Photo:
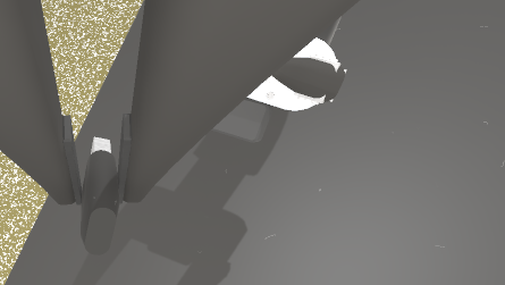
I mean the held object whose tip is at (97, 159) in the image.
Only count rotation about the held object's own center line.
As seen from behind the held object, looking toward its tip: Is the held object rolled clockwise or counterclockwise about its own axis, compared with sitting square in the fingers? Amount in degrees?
12 degrees clockwise

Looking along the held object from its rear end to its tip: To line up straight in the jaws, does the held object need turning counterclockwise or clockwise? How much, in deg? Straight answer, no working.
12 degrees counterclockwise

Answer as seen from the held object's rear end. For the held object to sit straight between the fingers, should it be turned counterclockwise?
Yes

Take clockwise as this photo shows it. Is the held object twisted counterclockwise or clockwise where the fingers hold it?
Clockwise
